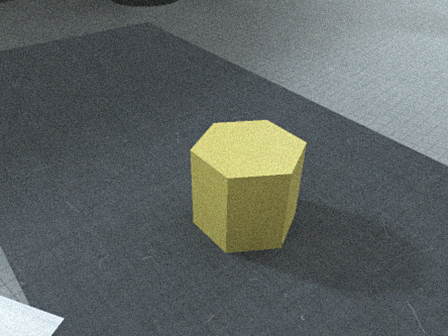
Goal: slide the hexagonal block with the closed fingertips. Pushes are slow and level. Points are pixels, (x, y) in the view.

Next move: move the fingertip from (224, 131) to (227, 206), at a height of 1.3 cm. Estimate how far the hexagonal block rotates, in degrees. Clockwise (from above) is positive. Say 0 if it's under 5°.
-43
